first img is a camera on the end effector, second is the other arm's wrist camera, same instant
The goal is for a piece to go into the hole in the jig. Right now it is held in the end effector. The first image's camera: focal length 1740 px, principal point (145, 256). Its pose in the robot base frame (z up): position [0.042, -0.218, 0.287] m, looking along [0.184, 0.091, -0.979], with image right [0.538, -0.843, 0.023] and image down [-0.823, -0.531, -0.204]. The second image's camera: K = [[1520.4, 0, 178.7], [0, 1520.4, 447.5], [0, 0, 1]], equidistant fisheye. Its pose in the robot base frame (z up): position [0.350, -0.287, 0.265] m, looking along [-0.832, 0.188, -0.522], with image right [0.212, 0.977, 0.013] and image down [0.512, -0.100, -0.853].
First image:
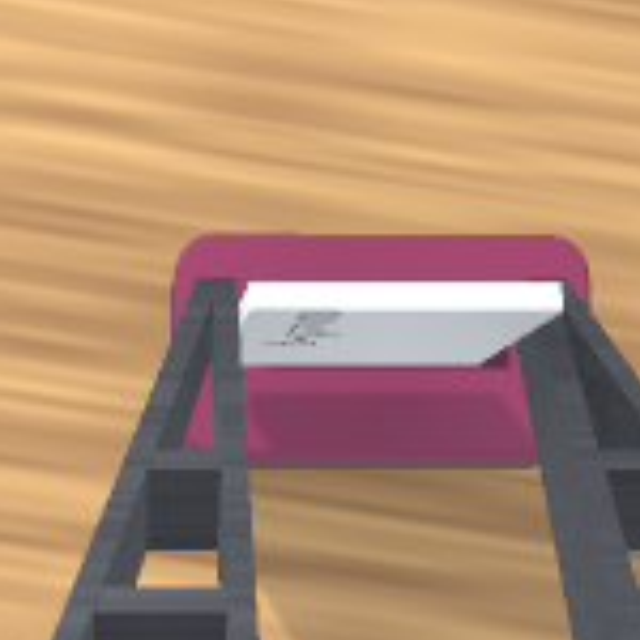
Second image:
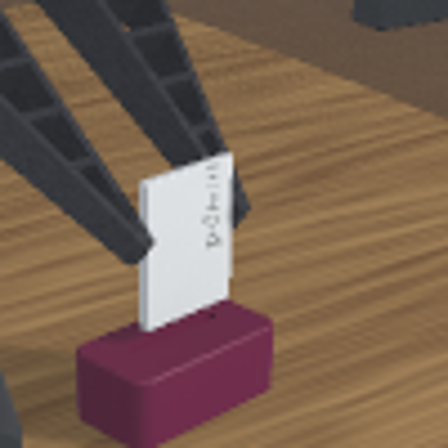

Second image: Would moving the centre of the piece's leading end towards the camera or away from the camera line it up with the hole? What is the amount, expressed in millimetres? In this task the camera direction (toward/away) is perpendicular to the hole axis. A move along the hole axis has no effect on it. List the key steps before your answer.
The second image: leading end at (185, 312), hole at (173, 332)
The first image: leading end at (349, 354), hole at (384, 355)
Let g be the gap along the axis, d the offset away from the second image's camera, and s the offset to the right in the second image
s ≈ 2.5 mm
In the second image it looks 4.0 mm out along the axis: 0.89 g + 0.46 d = 4.0
In the first image it looks -2.3 mm out along the axis: 0.22 g - 0.98 d - 0.04 s = -2.3
Solving: g = 3.0 mm, d = 2.9 mm
So: Towards, 2.9 mm
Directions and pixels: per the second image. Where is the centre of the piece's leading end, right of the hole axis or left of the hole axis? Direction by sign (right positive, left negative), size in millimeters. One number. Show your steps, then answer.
Leading end at (185, 312), hole at (173, 332)
Gap along the axis ≈ 3.0 mm
Pushed straight in, it lands at (185, 325)
Its miss has a component of 12.0 px right
Scale that way ≈ 4.83 px/mm
Offset = 12.0 / 4.83 = 2.5 mm
So: +2.5
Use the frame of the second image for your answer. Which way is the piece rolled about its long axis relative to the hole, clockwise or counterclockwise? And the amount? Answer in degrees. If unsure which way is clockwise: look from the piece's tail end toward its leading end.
0°
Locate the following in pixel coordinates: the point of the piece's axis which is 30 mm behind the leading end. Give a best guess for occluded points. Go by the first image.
(402, 301)
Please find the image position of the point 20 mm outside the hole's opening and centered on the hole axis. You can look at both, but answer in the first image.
(421, 321)
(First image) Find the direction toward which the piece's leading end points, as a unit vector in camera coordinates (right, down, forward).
[-0.02, 0.19, 0.98]
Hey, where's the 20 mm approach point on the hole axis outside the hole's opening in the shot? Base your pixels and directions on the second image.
(174, 243)
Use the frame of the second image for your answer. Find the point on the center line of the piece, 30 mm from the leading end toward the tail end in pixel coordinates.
(186, 177)
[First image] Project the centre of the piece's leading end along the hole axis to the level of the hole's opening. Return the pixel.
(344, 358)
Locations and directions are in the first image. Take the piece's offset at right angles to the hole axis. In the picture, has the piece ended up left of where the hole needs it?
Yes
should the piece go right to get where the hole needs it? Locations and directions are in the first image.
yes
